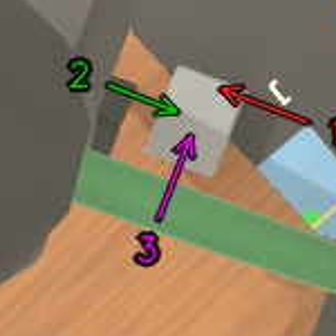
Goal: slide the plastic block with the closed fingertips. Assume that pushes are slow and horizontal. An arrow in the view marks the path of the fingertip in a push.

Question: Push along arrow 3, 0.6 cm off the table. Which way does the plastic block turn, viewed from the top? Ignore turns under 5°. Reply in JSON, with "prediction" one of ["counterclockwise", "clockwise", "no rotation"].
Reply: {"prediction": "no rotation"}
